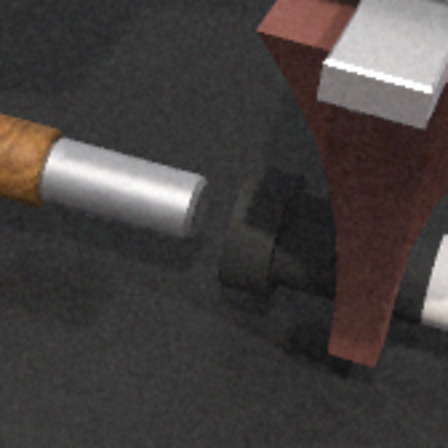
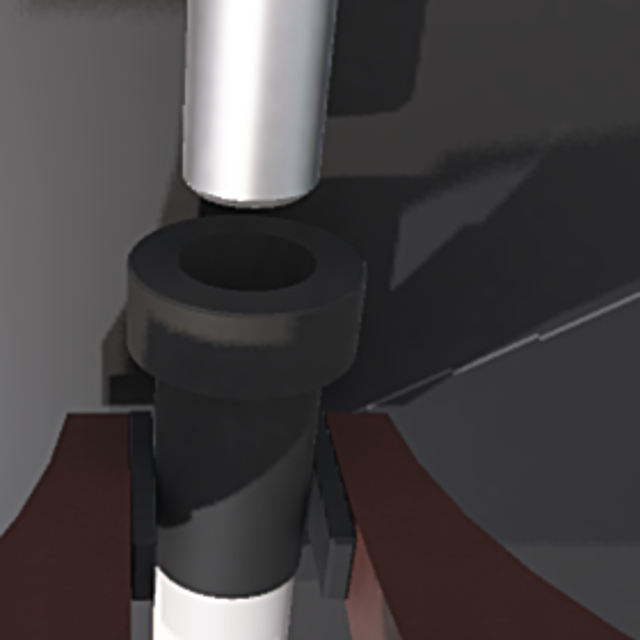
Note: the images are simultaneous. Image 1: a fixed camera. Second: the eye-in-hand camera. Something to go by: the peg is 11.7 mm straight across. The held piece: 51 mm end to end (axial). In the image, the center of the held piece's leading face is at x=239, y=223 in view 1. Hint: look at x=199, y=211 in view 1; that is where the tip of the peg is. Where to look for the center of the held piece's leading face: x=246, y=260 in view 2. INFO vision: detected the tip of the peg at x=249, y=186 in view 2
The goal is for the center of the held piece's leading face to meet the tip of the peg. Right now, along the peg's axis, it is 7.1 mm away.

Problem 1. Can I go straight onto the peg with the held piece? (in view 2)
Yes. It's lined up and straight, so push it straight on.
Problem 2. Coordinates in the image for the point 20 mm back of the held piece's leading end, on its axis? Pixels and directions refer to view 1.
x=353, y=256
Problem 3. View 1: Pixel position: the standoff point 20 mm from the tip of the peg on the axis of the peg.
x=312, y=242
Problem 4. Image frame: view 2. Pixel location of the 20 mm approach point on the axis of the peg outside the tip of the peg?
x=236, y=385
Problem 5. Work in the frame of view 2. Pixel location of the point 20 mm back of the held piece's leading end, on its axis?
x=233, y=443
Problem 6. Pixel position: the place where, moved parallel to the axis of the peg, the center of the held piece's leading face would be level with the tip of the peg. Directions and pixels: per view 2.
x=251, y=184
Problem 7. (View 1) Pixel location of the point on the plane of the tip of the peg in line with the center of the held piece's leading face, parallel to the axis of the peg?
x=199, y=212
